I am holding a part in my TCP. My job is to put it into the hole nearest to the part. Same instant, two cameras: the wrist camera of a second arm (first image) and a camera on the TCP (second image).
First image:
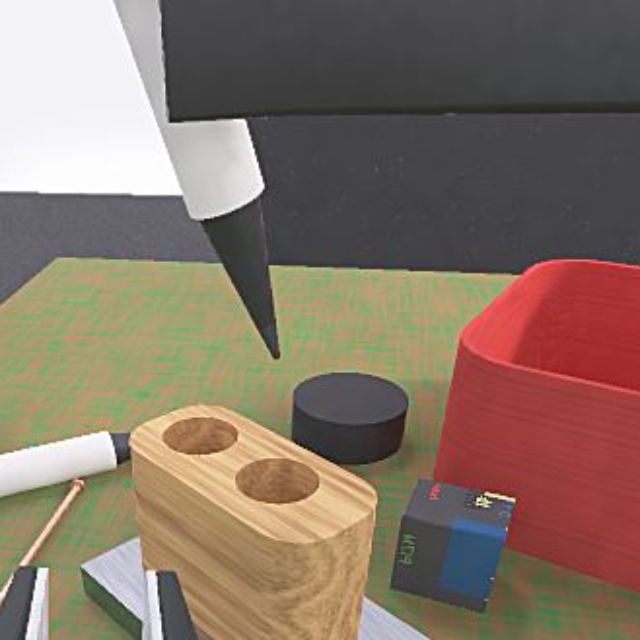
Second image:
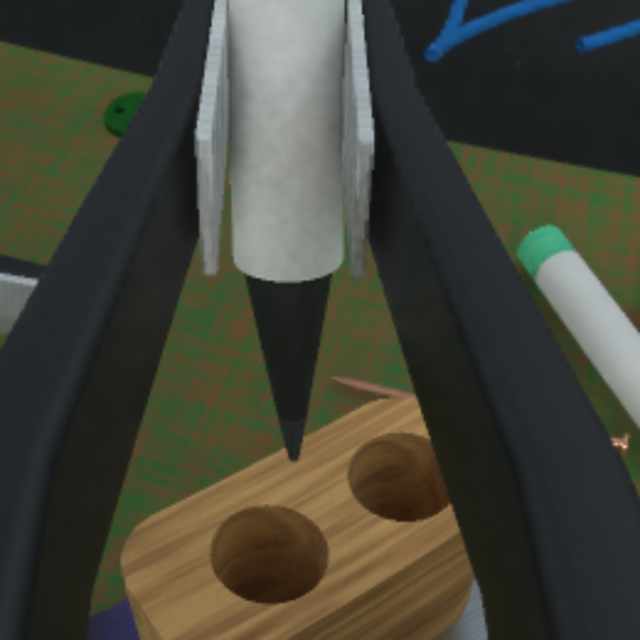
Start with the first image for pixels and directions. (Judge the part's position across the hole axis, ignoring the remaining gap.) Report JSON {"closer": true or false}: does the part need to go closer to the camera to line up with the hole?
{"closer": true}

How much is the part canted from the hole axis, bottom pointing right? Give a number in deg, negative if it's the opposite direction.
+18
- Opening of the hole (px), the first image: (277, 480)
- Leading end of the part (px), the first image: (277, 357)
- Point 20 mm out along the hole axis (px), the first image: (280, 406)
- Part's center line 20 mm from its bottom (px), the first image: (250, 274)
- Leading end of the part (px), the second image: (294, 459)
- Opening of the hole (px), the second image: (269, 553)
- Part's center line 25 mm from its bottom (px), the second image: (289, 322)
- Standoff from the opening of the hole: 29.9 mm
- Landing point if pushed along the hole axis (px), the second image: (294, 552)
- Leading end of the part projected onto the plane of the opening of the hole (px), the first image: (272, 470)
